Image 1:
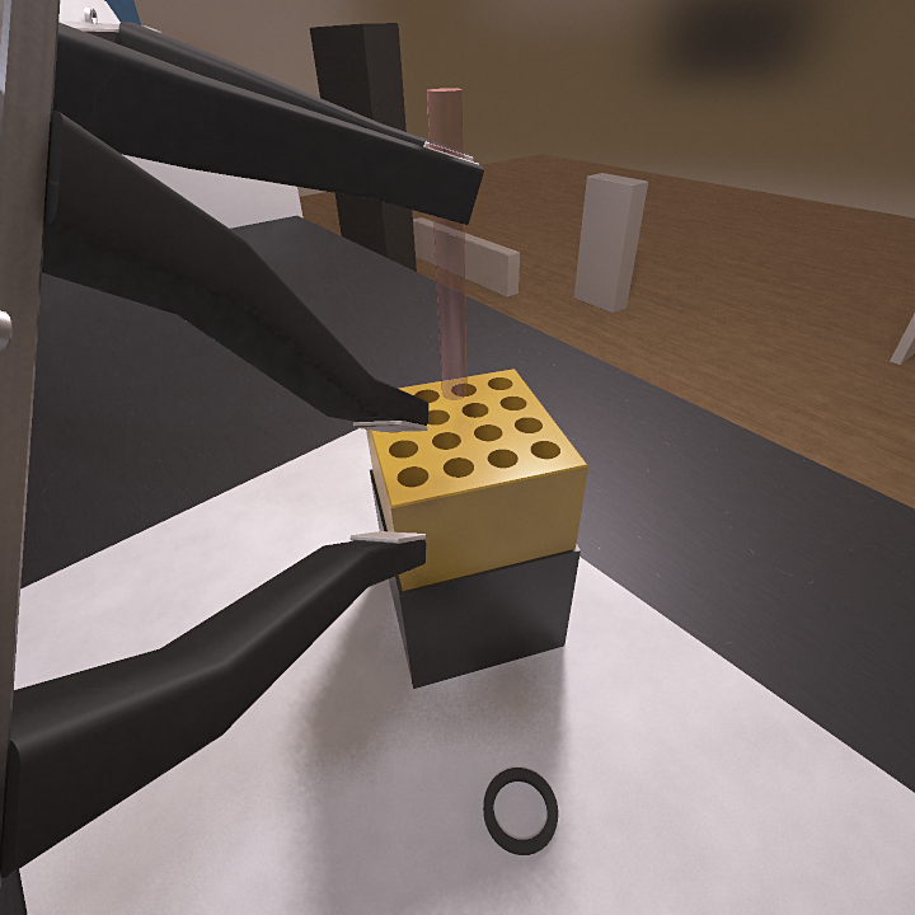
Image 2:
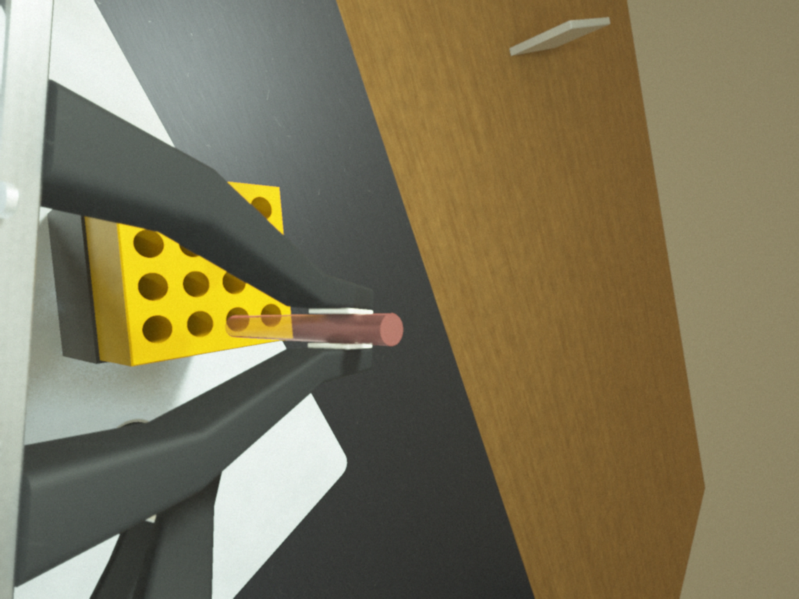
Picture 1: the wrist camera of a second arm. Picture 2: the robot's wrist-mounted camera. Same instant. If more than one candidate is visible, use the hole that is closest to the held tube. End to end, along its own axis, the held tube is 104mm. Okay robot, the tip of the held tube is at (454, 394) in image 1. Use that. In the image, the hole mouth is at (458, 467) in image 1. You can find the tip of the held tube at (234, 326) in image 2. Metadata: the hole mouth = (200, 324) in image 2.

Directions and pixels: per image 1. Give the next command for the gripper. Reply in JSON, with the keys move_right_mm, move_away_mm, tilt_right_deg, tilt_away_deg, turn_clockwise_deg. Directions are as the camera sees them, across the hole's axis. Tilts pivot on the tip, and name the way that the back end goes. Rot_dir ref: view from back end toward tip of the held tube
{"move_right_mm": 0.6, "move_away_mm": 1.1, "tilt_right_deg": 0, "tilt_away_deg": 0, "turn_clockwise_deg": 0}
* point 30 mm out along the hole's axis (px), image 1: (456, 412)
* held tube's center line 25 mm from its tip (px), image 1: (452, 338)
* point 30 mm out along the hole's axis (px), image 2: (226, 324)
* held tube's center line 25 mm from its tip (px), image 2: (261, 327)
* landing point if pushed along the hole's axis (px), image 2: (198, 326)
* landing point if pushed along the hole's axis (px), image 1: (457, 469)
